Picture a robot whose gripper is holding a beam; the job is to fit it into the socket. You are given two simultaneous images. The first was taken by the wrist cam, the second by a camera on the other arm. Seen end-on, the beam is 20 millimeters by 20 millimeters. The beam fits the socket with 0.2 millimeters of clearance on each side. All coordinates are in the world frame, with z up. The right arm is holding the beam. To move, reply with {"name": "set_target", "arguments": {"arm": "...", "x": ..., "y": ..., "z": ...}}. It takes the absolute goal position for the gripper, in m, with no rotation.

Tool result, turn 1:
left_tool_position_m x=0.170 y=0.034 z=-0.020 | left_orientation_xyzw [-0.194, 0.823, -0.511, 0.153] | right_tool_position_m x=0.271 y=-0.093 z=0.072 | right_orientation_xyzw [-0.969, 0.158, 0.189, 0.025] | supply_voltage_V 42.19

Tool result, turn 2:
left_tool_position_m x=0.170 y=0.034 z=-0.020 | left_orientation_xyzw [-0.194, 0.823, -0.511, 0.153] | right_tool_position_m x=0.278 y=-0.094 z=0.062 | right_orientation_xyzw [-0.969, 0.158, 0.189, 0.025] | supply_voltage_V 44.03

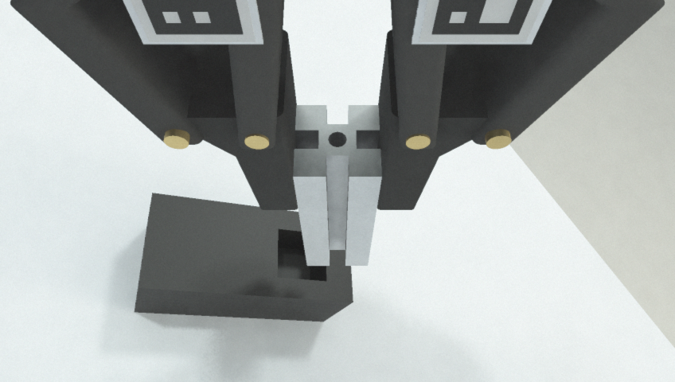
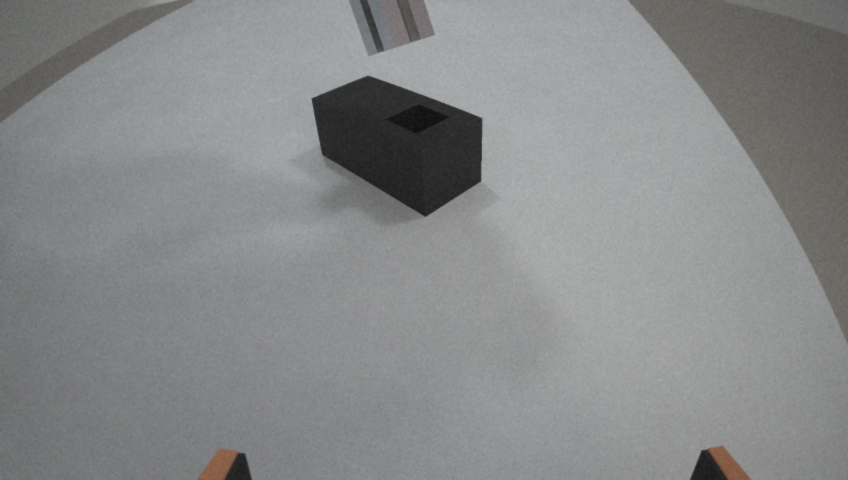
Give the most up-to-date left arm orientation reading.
[-0.194, 0.823, -0.511, 0.153]
